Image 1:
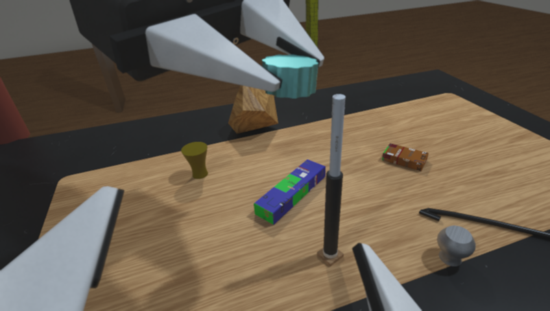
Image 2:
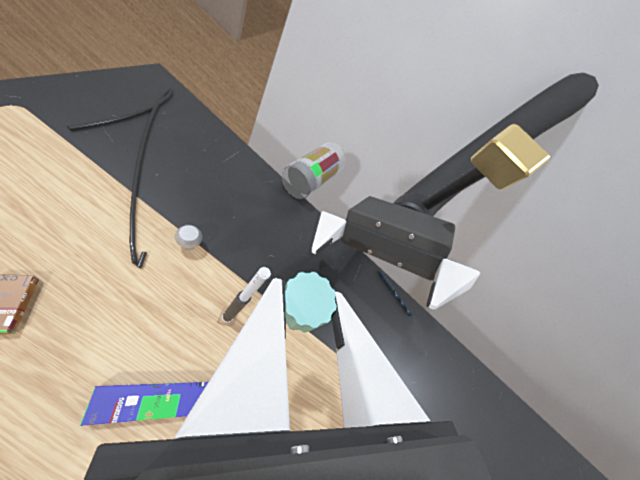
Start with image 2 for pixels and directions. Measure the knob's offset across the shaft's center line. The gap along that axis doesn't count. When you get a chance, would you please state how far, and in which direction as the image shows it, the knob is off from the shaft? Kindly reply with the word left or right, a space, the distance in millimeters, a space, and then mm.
right 21.2 mm
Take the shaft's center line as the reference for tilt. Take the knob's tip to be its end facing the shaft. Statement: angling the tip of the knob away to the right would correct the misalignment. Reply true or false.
false
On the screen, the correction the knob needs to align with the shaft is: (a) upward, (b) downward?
(a) upward
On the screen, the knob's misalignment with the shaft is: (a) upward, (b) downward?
(b) downward
